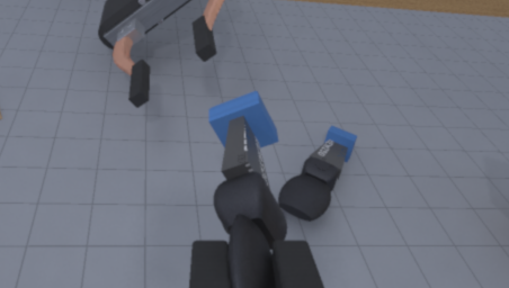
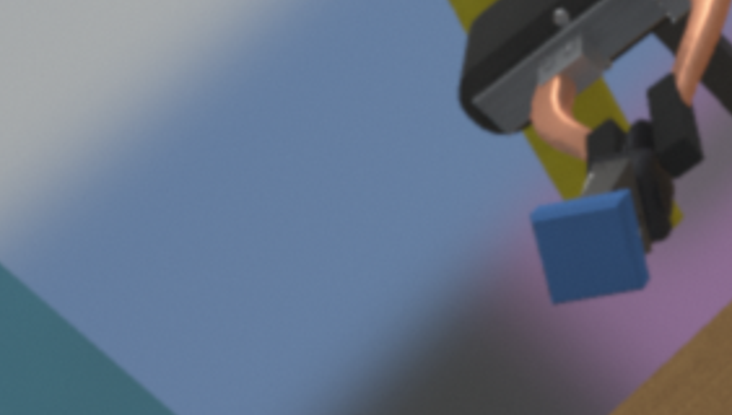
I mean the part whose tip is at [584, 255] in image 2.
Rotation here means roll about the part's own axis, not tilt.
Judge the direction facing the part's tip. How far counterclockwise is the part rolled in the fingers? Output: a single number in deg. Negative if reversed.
-25.2

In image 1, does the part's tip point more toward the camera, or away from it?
away

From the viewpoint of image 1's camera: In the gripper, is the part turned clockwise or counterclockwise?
counterclockwise
